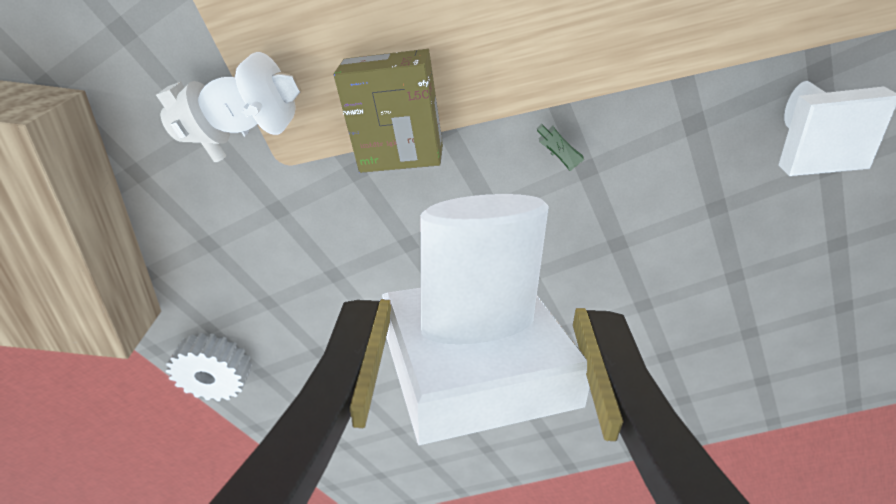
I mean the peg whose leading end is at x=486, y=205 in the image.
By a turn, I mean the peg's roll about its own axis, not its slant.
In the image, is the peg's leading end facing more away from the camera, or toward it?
Toward
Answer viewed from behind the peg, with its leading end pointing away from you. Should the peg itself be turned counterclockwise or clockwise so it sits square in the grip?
Counterclockwise
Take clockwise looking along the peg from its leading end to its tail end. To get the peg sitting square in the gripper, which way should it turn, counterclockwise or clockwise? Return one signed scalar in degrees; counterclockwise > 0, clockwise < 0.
-19
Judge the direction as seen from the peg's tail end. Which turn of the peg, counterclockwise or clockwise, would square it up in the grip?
Counterclockwise
